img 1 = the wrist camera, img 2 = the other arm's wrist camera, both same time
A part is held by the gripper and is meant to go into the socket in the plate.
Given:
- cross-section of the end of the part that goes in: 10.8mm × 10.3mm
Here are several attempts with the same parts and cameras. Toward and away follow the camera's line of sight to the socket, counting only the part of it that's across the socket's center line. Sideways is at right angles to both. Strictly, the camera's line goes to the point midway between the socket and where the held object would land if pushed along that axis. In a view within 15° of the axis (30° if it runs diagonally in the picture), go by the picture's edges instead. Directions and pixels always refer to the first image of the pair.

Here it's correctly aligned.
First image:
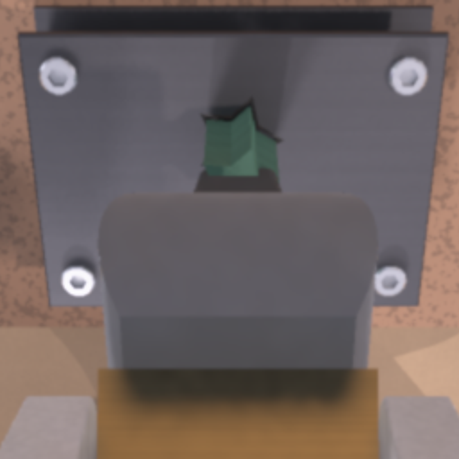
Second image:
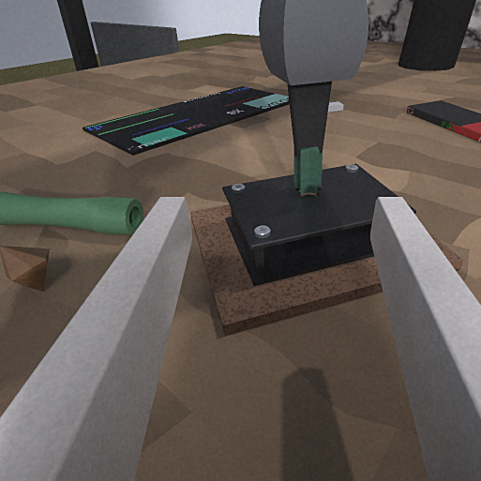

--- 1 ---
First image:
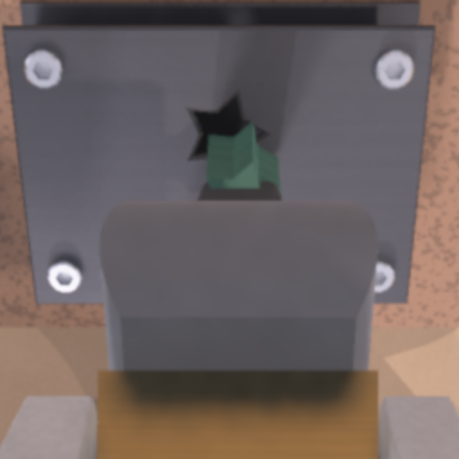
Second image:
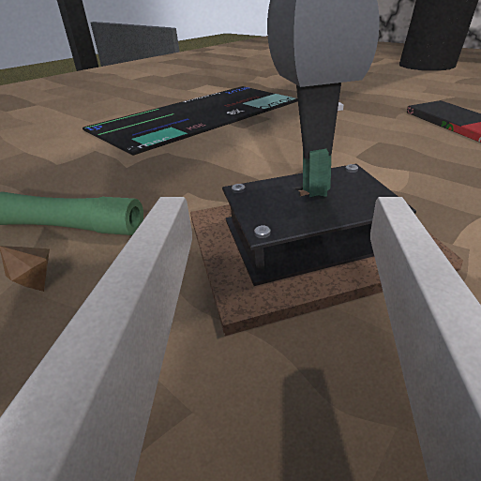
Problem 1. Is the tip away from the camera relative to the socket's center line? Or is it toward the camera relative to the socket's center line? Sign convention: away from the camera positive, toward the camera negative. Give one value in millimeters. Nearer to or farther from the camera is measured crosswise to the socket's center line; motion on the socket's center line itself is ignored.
3.2
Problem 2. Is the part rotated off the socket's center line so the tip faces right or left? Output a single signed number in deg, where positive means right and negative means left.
0
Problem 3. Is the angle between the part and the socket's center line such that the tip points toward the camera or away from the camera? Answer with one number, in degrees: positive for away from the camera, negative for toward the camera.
1

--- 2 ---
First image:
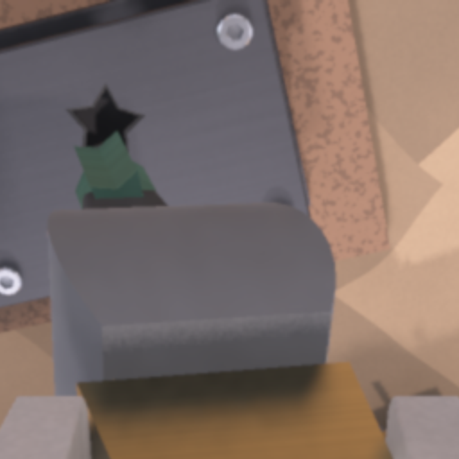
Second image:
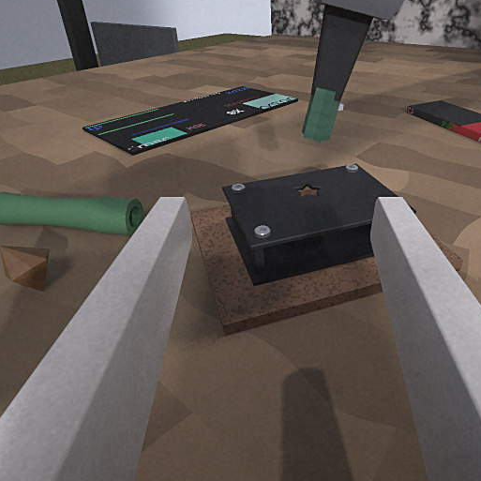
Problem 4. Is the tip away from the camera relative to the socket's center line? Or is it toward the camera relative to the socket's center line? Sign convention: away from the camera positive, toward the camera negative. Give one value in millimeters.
-1.6
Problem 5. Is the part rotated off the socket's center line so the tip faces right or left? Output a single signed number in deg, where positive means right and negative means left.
-13
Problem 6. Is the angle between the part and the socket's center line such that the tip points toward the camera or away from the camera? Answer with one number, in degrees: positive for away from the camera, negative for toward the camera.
7

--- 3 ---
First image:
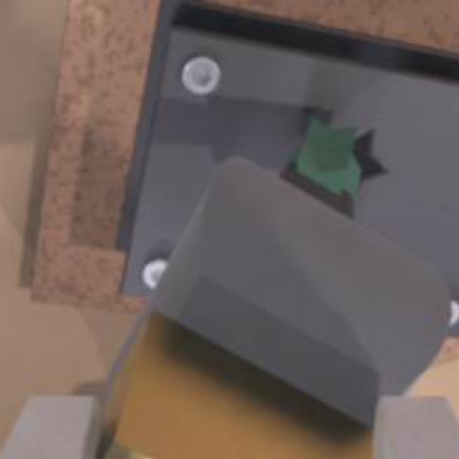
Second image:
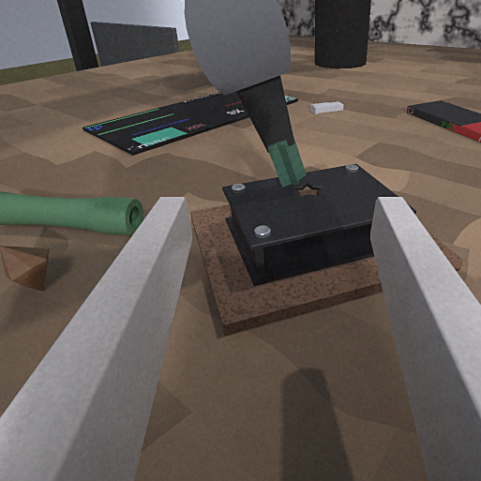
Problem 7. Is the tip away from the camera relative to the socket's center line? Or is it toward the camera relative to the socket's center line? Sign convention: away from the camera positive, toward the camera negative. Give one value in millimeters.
-5.9
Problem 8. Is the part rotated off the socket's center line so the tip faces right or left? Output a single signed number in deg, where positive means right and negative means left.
13
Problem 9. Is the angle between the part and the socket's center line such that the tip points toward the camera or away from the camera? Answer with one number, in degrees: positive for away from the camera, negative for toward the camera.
12

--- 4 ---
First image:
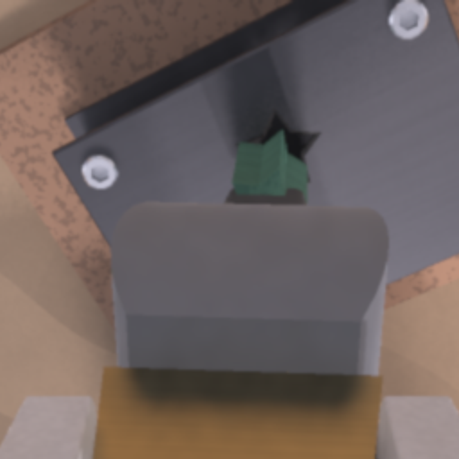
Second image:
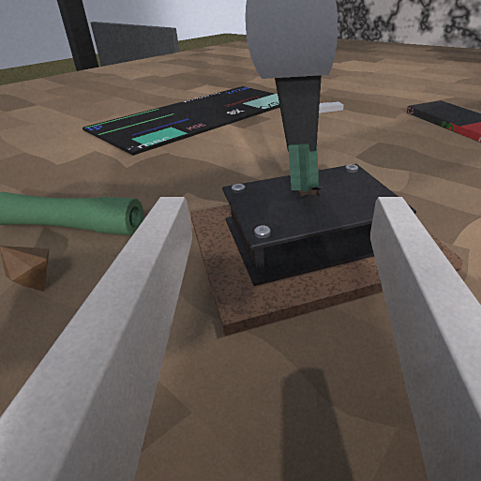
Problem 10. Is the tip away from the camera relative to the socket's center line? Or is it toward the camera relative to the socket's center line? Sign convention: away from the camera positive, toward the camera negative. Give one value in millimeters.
1.0
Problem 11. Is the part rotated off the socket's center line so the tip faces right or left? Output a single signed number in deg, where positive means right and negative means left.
3
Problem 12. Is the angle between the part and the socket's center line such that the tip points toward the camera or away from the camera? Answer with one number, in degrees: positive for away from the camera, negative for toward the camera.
3
